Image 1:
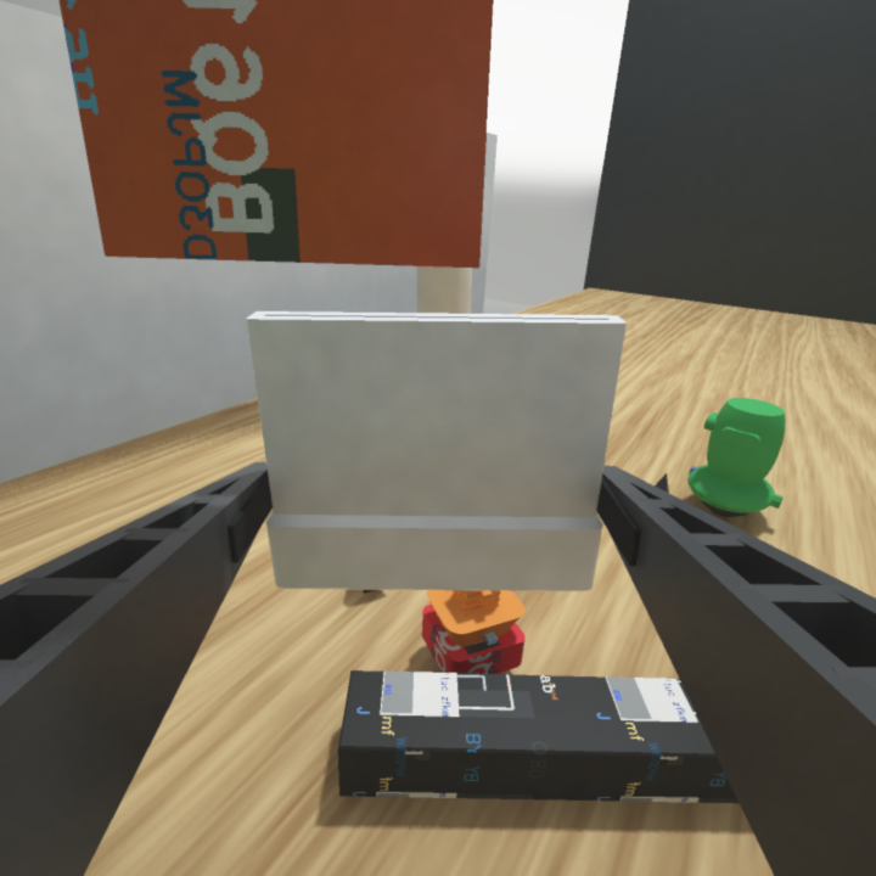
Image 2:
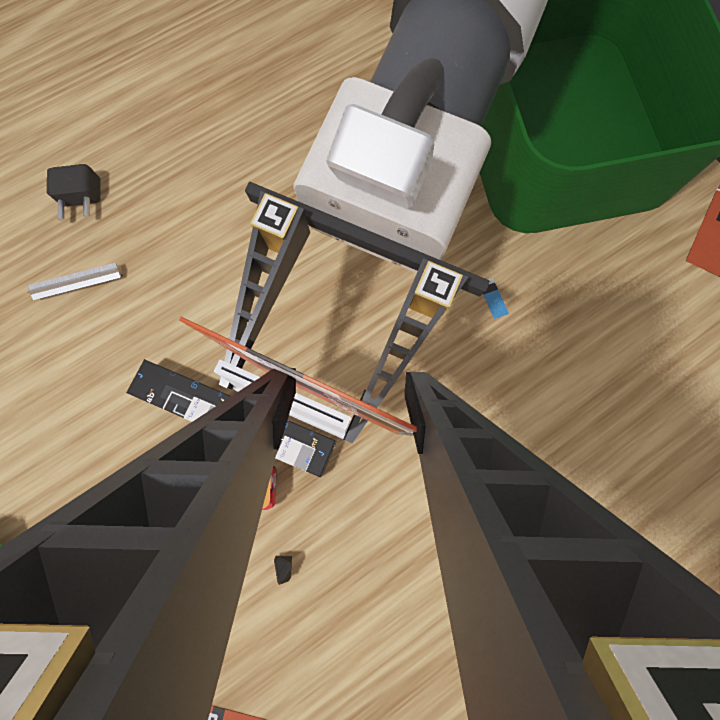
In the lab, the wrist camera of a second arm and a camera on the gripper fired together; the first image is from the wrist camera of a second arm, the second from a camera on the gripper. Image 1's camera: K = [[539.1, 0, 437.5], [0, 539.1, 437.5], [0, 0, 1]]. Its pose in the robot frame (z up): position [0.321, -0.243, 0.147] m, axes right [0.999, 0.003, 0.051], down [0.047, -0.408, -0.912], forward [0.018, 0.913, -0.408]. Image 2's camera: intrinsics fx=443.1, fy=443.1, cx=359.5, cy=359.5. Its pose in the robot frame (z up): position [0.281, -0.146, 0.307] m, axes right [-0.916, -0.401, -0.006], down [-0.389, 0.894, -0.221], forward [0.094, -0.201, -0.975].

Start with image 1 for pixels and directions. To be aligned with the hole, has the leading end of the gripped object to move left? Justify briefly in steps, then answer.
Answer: Leading end at (292, 262), hole at (436, 317)
Gap along the axis ≈ 8.6 mm
Pushed straight in, it lands at (298, 321)
Its miss has a component of 138.9 px left
Scale that way ≈ 6.52 px/mm
Offset = 138.9 / 6.52 = 21.3 mm
So: no
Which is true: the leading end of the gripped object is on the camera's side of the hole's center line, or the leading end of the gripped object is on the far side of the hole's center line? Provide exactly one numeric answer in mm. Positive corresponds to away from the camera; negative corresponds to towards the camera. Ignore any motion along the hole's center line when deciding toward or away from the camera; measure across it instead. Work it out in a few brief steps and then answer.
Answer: Leading end at (292, 262), hole at (436, 317)
Gap along the axis ≈ 8.6 mm
Pushed straight in, it lands at (298, 321)
Its miss has a component of 2.2 px towards the camera
Scale that way ≈ 1.45 px/mm
Offset = 2.2 / 1.45 = 1.5 mm
So: -1.5
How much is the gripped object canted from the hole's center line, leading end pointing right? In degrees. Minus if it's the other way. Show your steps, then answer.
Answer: Leading end at (292, 262)
20 mm back along its center line: (281, 102)
If it were straight, that would be at (276, 99)
The difference has a component of 4.2 px right
At about 7.92 px/mm, that's 4.2 / 7.92 = 0.5 mm
Its rear end leans asin(0.5 / 20) = 1° that way, so its leading end points left
So: -1
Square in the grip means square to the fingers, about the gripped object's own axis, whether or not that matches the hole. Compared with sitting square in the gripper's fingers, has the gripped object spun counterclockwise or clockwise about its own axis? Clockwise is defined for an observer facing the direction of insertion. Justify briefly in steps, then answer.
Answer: Across its leading end, its midline runs from (116, 256) to (469, 267)
Square in the fingers, that would run from (85, 260) to (455, 263)
So it's rolled about 23° clockwise
So: clockwise
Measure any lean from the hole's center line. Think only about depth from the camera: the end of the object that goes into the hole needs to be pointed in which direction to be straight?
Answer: Away from the camera
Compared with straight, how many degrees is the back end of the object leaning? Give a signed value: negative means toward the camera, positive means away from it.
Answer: +4°
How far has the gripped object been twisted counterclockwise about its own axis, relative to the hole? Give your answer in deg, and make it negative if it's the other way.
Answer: -2
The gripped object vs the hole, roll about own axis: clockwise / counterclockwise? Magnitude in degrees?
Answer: clockwise, 2°
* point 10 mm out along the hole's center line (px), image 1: (437, 250)
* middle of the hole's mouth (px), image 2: (281, 394)
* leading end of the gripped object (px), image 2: (332, 402)
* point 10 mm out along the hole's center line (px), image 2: (278, 390)
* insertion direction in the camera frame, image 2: [-0.04, 0.22, 0.97]
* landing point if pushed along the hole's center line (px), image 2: (333, 405)
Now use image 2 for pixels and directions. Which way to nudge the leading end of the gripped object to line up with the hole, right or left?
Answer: left
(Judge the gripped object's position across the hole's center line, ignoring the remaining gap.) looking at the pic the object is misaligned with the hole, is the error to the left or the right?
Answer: to the right
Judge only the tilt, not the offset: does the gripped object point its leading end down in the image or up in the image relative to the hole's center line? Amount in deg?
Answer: up, 4°
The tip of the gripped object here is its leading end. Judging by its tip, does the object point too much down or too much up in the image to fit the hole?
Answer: up
